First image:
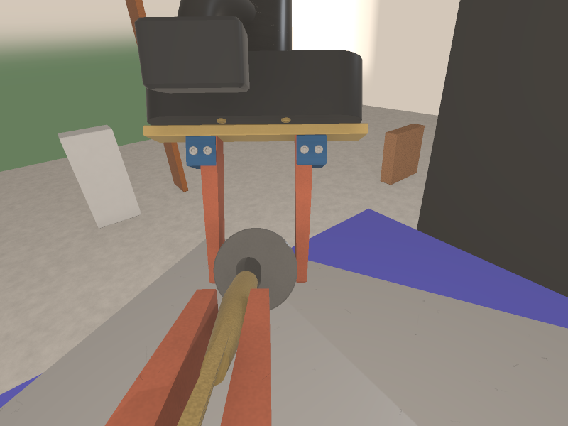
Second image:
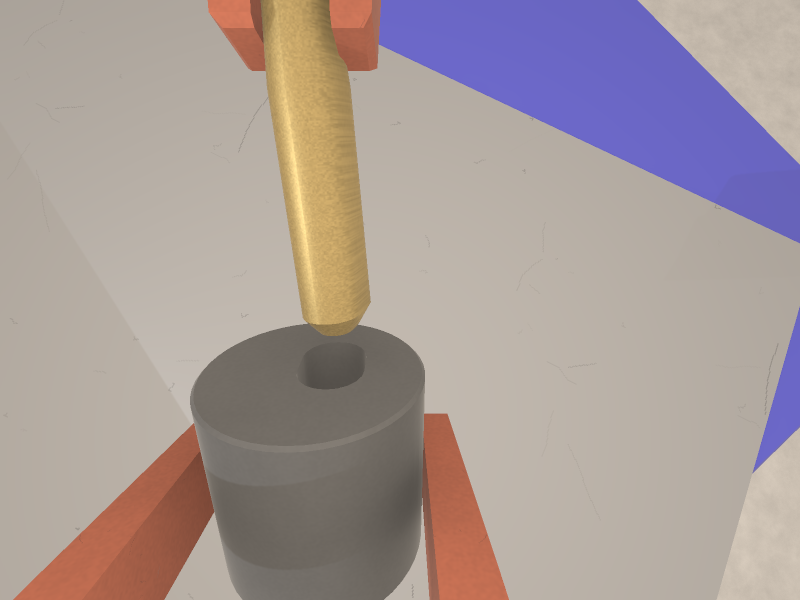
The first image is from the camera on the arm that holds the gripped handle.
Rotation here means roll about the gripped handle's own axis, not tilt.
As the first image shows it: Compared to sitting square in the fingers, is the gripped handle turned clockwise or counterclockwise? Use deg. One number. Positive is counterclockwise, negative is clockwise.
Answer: -18
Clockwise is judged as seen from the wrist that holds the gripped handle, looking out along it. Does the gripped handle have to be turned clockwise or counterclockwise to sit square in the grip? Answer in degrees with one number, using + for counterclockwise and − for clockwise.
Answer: 18
